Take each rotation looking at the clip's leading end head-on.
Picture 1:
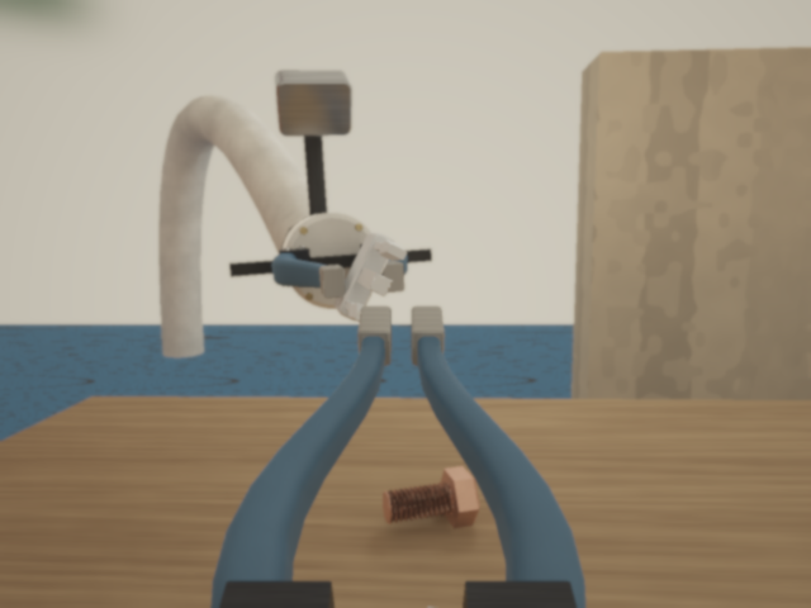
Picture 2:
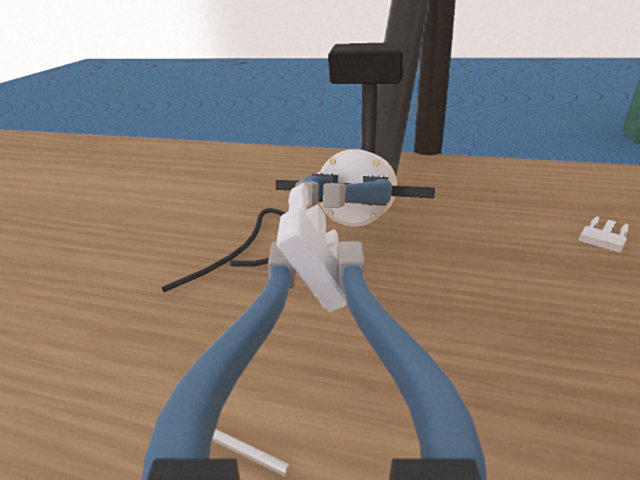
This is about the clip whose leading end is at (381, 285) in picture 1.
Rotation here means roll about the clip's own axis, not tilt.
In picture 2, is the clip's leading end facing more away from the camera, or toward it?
away

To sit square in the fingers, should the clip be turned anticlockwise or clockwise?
anticlockwise

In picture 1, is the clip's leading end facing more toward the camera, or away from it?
toward
